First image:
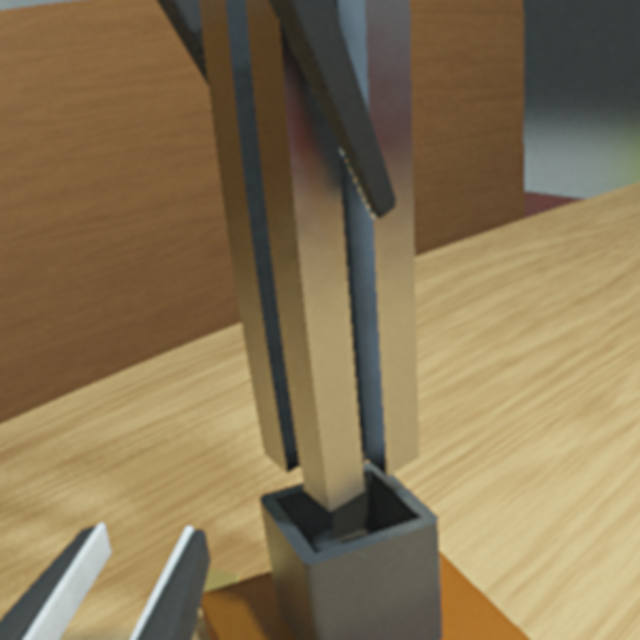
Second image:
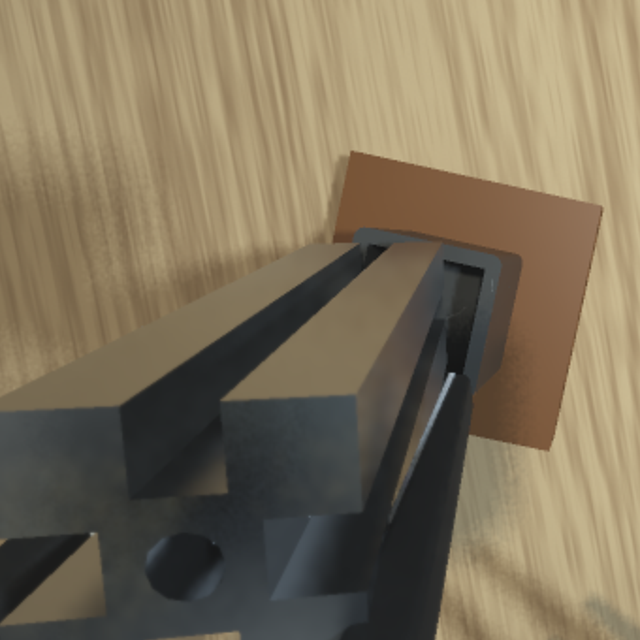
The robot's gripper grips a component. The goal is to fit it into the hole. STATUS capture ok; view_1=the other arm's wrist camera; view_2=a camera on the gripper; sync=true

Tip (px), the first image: (340, 455)
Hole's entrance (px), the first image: (345, 508)
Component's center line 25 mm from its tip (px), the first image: (332, 379)
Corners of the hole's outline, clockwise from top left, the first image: (273, 498), (371, 468), (421, 517), (315, 553)
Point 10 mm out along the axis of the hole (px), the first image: (342, 476)
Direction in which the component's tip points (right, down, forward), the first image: [0.00, 0.77, 0.64]
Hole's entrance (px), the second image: (414, 314)
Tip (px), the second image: (380, 304)
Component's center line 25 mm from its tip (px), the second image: (363, 327)
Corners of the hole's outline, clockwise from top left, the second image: (368, 243), (485, 268), (460, 383), (344, 359)
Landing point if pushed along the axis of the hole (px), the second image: (396, 301)
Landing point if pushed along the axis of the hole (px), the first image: (345, 496)
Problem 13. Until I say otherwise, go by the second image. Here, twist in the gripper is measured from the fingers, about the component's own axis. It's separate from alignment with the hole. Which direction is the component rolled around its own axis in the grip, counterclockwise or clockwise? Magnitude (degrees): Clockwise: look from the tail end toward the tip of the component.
0°
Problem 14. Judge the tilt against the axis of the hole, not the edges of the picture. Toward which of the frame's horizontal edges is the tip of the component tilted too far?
Toward the top edge
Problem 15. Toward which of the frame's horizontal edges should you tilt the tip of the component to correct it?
Toward the bottom edge
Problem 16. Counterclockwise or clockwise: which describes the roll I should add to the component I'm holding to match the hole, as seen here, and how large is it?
Clockwise, 13°.
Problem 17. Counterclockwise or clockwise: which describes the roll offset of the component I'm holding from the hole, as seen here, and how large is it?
Counterclockwise, 13°.
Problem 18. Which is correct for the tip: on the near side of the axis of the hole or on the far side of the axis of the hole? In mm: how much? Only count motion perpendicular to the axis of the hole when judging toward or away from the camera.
4 mm to the far side
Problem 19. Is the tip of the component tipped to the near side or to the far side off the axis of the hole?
Far side
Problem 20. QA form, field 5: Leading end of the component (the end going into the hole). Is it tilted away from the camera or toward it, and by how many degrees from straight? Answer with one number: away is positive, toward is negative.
8°
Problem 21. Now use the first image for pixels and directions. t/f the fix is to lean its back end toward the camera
false
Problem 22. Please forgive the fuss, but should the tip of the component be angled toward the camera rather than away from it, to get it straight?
Yes
